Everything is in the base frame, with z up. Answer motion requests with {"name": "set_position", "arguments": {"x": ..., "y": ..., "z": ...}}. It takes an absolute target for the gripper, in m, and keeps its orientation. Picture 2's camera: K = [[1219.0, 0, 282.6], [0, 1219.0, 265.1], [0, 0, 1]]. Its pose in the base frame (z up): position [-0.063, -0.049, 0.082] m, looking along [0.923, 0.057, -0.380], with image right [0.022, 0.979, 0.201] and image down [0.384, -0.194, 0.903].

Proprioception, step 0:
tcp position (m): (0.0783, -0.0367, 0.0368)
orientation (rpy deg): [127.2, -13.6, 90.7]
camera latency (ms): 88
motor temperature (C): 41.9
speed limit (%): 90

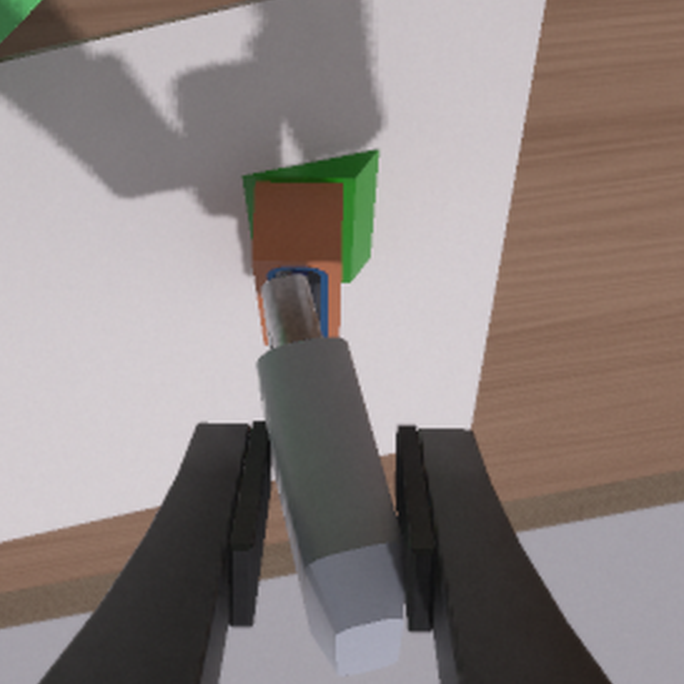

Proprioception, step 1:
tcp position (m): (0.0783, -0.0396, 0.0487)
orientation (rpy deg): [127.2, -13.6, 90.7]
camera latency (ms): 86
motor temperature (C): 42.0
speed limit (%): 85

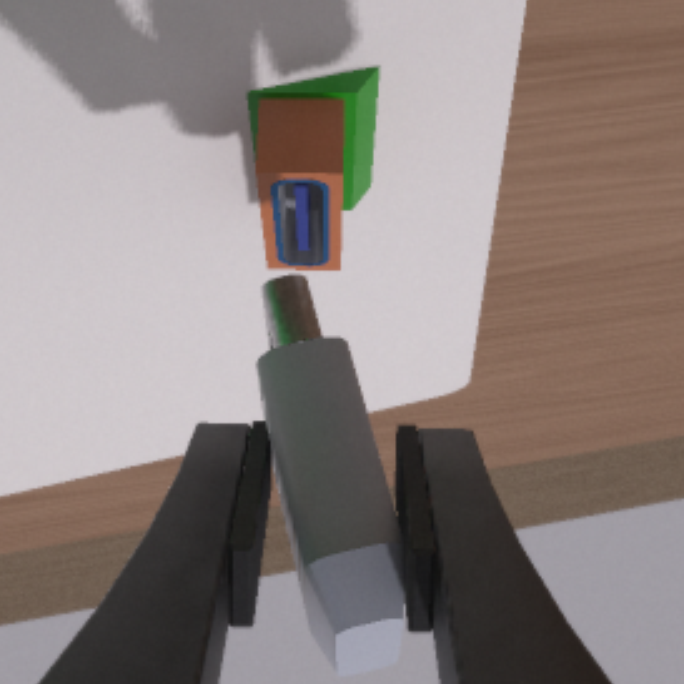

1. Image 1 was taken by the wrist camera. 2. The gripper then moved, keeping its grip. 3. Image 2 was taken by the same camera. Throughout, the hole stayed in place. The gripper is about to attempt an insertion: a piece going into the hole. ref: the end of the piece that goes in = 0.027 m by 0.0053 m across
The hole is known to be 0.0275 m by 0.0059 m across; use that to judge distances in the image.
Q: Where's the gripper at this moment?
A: (0.0783, -0.0396, 0.0487)
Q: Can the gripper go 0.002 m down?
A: {"name": "set_position", "arguments": {"x": 0.0783, "y": -0.0396, "z": 0.0467}}
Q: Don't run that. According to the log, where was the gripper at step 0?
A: (0.0783, -0.0367, 0.0368)
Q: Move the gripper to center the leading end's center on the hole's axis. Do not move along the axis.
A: {"name": "set_position", "arguments": {"x": 0.0945, "y": -0.0387, "z": 0.0489}}
